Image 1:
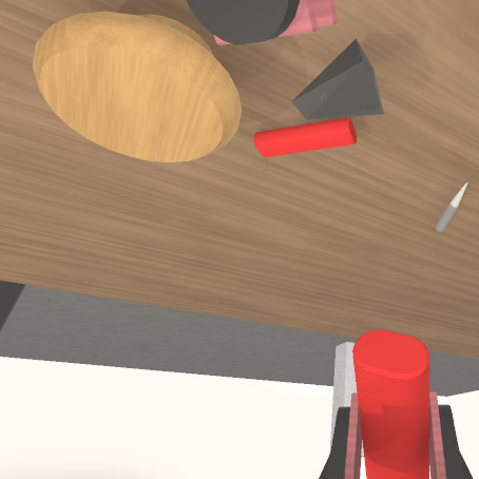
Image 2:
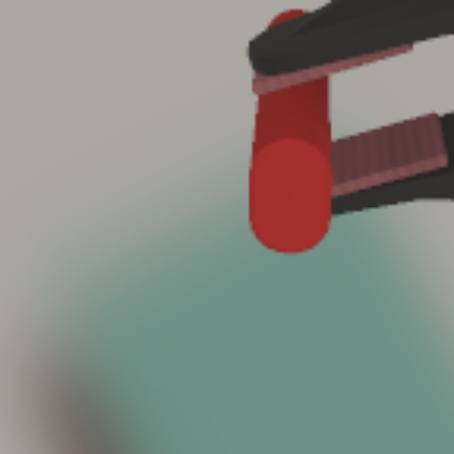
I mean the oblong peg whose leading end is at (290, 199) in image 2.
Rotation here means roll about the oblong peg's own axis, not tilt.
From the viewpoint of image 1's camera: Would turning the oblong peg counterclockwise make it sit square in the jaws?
yes
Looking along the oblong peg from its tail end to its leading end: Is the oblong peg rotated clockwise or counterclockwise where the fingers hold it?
counterclockwise
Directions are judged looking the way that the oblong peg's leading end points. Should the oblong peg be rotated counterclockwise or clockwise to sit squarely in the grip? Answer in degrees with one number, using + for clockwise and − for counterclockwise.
19
